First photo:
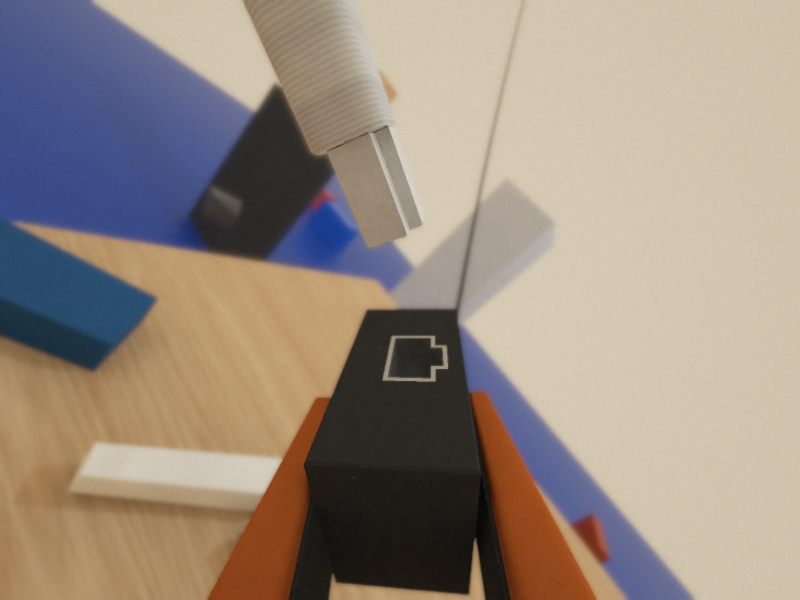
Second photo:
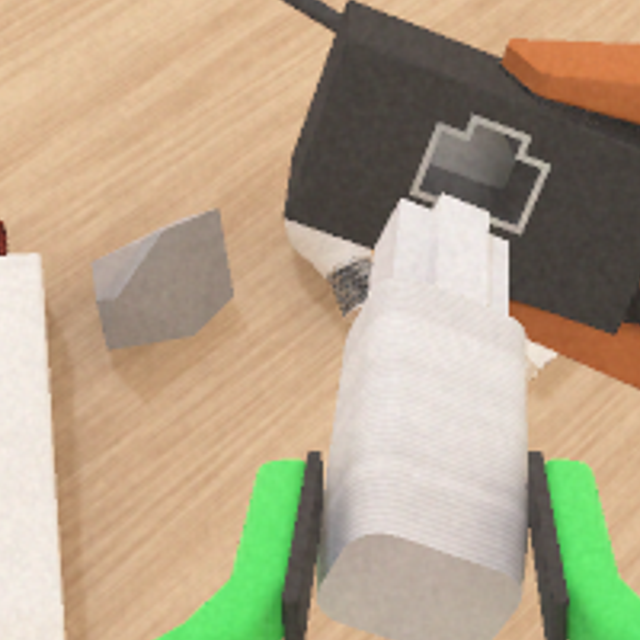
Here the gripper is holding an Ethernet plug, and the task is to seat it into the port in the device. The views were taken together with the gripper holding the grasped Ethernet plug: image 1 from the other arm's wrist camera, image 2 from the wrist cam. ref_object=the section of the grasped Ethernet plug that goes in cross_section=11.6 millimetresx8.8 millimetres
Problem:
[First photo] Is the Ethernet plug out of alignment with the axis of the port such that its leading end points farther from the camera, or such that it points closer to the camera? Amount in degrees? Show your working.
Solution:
If it were straight, the Ethernet plug would be seen about 76° from end-on
It's seen about 78° from end-on
Its rear end leans 78 - 76 = 2° farther from the camera, so its leading end points closer to the camera
Answer: Closer, 2°
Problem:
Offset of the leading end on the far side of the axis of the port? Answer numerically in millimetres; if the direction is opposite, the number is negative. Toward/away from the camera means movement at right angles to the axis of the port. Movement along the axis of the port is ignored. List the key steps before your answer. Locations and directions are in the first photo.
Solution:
The first photo: leading end at (393,232), port at (411,356)
The second photo: leading end at (441,243), port at (480,179)
Let g be the gap along the axis, d the offset away from the first photo's camera, and s the offset to the right in the first photo
s ≈ -2.0 mm
In the first photo it looks 20.8 mm out along the axis: 0.81 g + 0.59 d + 0.01 s = 20.8
In the second photo it looks -5.6 mm across the axis (right is positive): -0.82 d + 0.57 s = -5.6
Solving: g = 21.7 mm, d = 5.4 mm
Answer: 5.4
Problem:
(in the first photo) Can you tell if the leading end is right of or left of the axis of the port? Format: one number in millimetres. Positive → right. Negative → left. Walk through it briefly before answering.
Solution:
Leading end at (393,232), port at (411,356)
Gap along the axis ≈ 21.8 mm
Pushed straight in, it lands at (399,340)
Its miss has a component of 10.5 px left
Scale that way ≈ 5.2 px/mm
Offset = 10.5 / 5.2 = 2.0 mm
Answer: -2.0
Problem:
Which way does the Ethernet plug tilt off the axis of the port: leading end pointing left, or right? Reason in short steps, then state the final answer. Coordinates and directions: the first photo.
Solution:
Leading end at (393,232)
30 mm back along its center line: (311,21)
If it were straight, that would be at (380,1)
The difference has a component of 71.0 px left
At about 7.66 px/mm, that's 71.0 / 7.66 = 9.3 mm
Its rear end leans asin(9.3 / 30) = 18° that way, so its leading end points right
Answer: Right
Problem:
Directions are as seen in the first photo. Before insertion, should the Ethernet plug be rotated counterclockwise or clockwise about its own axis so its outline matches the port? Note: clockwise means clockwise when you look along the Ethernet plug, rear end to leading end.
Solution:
Counterclockwise
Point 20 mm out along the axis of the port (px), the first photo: (406,251)
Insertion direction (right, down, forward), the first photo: [0.05, 0.90, 0.44]
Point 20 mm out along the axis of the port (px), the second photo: (498,232)
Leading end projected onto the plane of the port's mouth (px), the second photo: (429,184)
